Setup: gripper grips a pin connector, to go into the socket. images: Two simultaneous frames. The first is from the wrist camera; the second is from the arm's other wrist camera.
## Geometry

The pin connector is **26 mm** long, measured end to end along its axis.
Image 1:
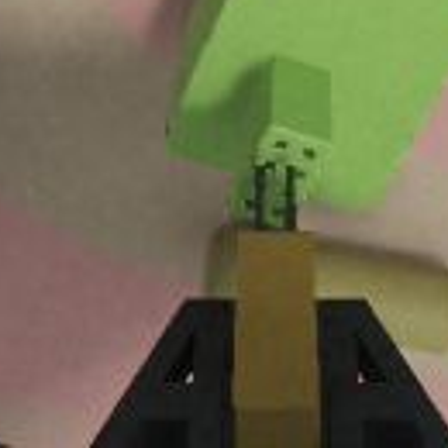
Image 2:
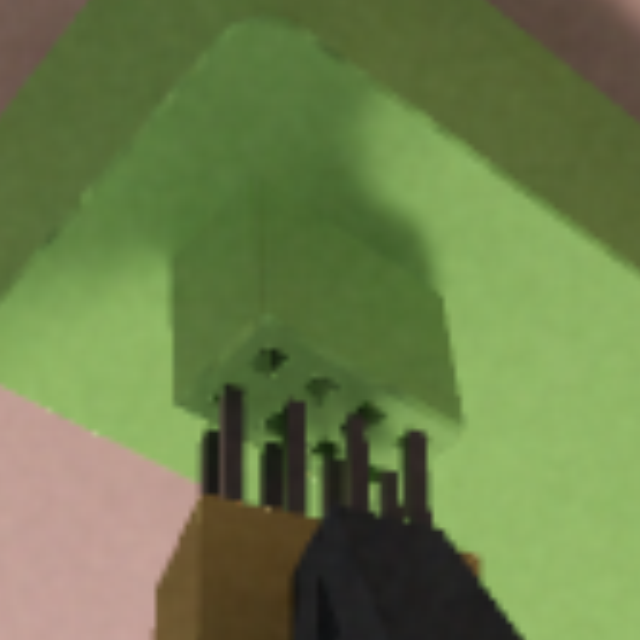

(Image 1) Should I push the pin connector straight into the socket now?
No. Tilt the pin connector's tail end 2.2° to the left and 2.4° nearer to the camera, pivoting on its tip. Turn it 20.0° clockwise, as seen from its tail end. Move the pin connector 1 mm nearer to the camera. Then push it straight in.
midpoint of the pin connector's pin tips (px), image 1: (274, 199)
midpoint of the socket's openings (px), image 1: (279, 181)
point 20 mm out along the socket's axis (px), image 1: (273, 356)
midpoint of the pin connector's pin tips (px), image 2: (312, 435)
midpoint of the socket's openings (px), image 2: (322, 421)
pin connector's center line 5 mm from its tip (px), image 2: (314, 506)
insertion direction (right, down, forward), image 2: [-0.05, -0.82, 0.57]
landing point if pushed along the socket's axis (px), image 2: (310, 413)
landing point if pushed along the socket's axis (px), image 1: (275, 186)
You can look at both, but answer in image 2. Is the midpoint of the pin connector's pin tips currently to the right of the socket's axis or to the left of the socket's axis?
left
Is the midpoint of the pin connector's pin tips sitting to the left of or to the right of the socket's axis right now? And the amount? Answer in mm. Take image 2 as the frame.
left, 1 mm
